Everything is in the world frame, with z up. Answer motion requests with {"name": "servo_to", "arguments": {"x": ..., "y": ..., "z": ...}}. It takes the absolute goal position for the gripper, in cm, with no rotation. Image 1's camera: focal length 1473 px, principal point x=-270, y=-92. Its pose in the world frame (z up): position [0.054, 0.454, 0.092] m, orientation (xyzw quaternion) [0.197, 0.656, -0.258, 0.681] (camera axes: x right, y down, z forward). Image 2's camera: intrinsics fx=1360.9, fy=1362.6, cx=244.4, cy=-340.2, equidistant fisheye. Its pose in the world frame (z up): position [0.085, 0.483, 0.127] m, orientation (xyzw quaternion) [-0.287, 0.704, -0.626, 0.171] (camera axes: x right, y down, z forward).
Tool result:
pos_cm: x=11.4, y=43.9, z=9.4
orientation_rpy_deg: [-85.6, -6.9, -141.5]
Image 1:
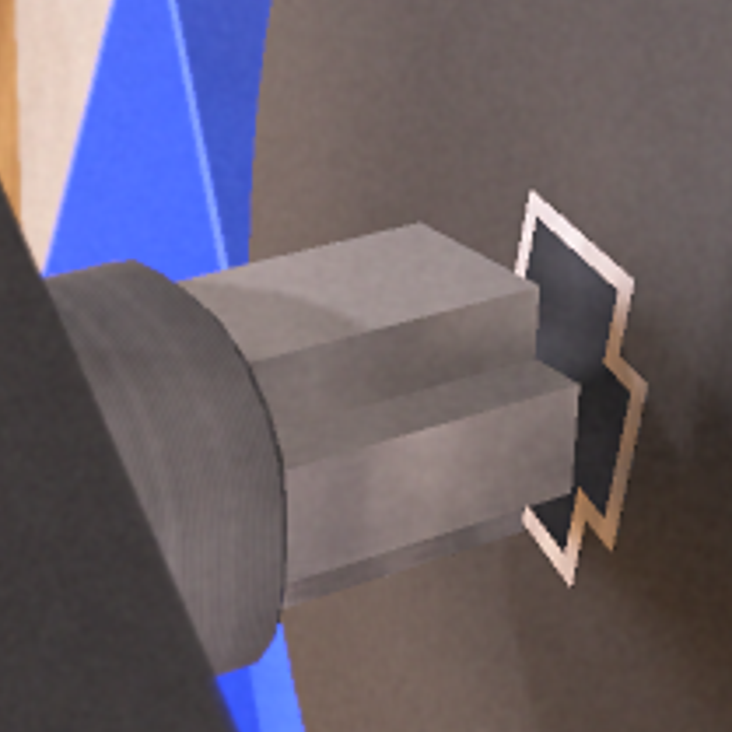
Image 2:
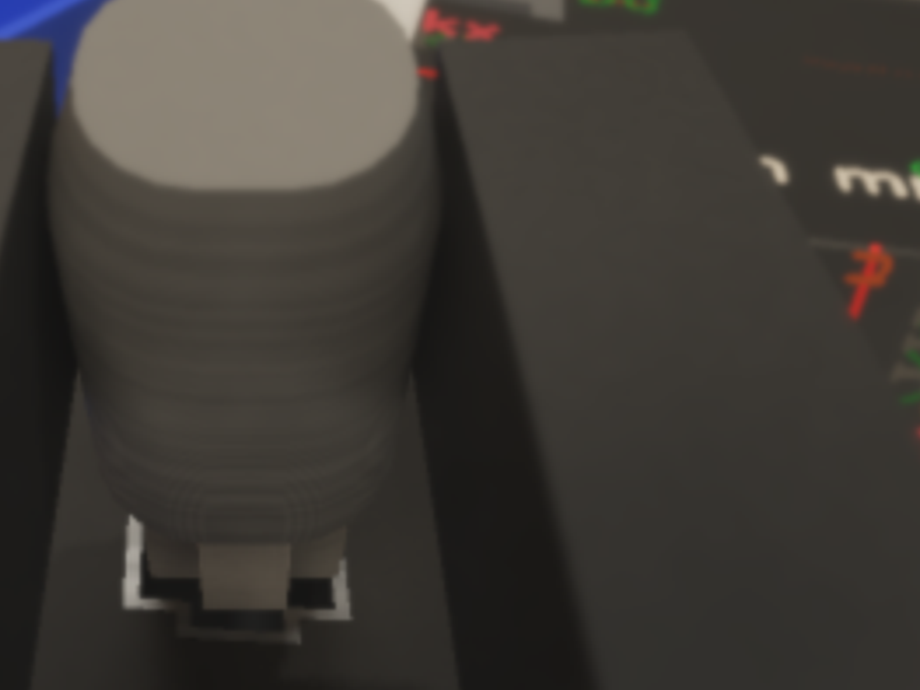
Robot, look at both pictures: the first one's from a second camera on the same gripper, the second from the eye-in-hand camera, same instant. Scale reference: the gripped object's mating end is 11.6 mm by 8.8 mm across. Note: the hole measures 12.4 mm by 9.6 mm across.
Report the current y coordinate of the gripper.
43.9
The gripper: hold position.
{"name": "servo_to", "arguments": {"x": 11.4, "y": 43.9, "z": 9.4}}
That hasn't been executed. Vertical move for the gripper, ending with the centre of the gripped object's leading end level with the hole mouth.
{"name": "servo_to", "arguments": {"x": 11.4, "y": 43.9, "z": 9.1}}
